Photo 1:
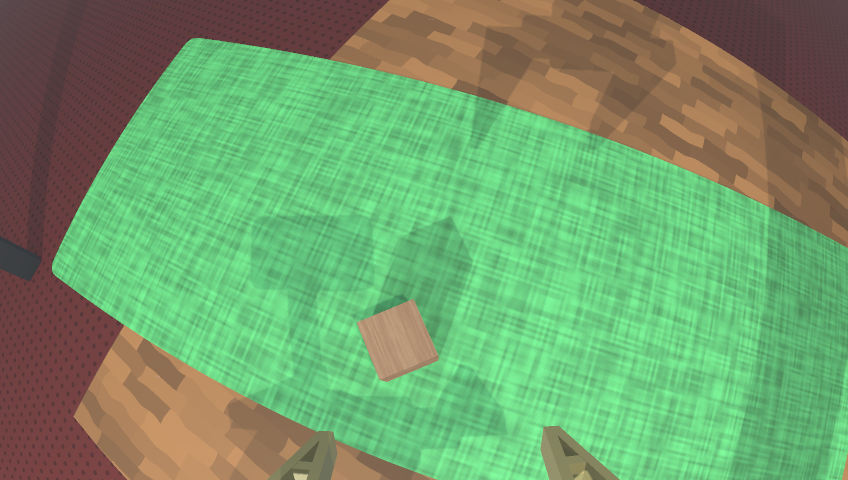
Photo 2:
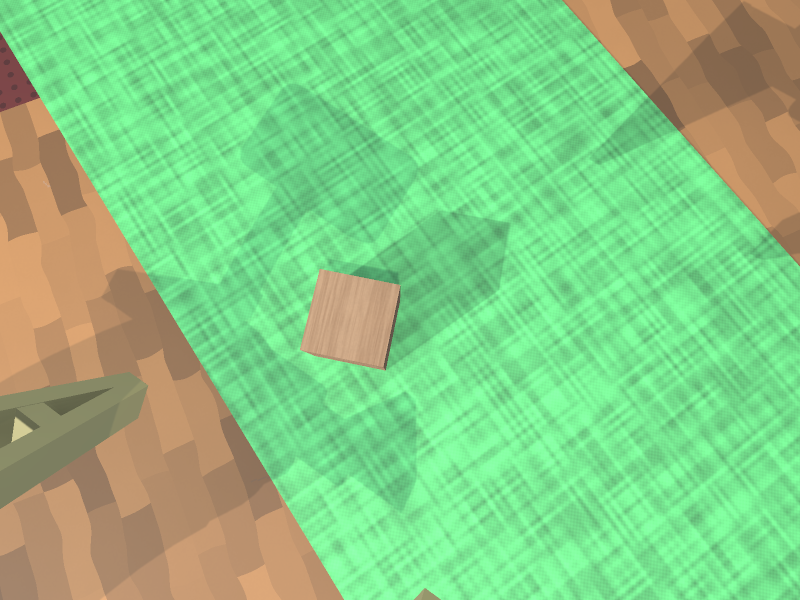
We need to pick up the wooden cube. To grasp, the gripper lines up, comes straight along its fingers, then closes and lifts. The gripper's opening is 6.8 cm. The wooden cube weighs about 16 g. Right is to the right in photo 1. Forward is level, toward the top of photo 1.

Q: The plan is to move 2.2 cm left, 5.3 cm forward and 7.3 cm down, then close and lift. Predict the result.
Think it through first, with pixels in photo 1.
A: Open fingertips: (328, 323) and (460, 321)
Their height above the table: 1.8 cm
Way in: clear.
The fingers overlap it by 1.9 cm from their tips.
Width at the pads: 3.6 cm
Once gripped, the pads press on it about 5° from head-on.
Weight: about 16 g
Center of mass: (399, 342)
The pads can hold that.
Answer: It's held firmly, and lifts cleanly.

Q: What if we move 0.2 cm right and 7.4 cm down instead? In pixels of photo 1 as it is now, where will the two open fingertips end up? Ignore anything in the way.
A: (372, 428) and (511, 425)

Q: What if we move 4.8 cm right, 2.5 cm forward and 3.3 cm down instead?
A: (472, 374) and (628, 362)

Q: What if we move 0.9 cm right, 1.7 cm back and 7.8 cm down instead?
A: (387, 460) and (523, 455)

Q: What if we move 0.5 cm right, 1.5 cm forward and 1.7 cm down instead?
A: (358, 400) and (542, 394)

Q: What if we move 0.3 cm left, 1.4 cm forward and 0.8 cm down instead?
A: (333, 401) and (528, 398)

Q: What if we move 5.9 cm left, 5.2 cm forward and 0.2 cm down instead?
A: (195, 290) and (365, 290)

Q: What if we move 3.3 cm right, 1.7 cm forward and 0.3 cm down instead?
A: (434, 395) and (626, 381)
